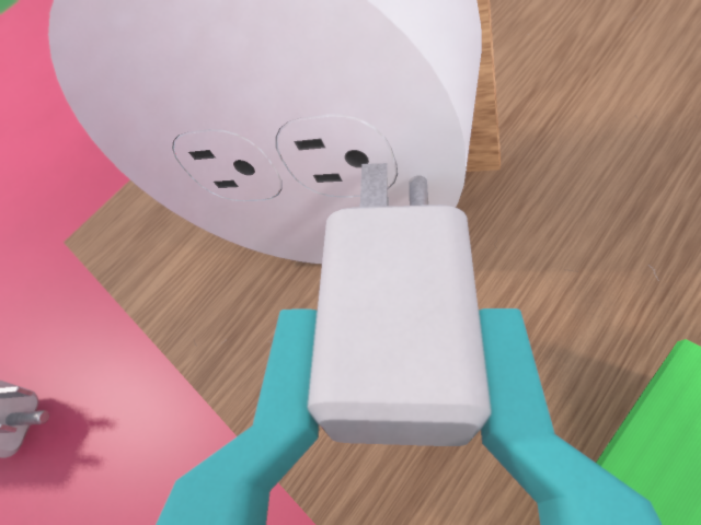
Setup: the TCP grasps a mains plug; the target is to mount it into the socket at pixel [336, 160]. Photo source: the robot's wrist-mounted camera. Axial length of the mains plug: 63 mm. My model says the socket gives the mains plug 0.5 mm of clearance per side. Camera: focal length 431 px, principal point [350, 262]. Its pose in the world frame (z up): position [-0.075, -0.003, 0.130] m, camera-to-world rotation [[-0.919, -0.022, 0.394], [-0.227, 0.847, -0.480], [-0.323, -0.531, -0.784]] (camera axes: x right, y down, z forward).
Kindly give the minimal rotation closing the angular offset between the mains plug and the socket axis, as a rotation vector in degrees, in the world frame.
[0, 0, -11]
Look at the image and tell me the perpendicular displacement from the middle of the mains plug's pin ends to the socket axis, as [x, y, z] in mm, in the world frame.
[14.8, 0.0, 7.5]
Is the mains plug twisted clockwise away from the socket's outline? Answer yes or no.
Yes
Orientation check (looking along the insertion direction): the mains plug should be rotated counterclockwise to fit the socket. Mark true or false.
True
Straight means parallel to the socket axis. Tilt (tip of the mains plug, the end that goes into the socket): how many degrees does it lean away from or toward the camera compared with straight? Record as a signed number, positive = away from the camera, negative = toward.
5°
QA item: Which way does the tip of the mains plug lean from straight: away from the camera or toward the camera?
The tip leans 5° away from the camera.
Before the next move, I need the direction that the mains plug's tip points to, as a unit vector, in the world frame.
[0.19, -0.98, 0.01]
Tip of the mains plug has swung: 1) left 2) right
1
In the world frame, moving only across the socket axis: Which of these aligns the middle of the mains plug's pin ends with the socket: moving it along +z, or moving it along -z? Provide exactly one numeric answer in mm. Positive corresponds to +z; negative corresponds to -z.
7.5
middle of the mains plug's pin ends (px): [395, 181]
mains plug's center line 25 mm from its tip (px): [396, 260]
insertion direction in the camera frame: [0.23, -0.85, 0.48]
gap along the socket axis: 1.6 mm
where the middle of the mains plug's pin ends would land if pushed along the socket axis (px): [396, 176]
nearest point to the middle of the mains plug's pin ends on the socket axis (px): [334, 165]
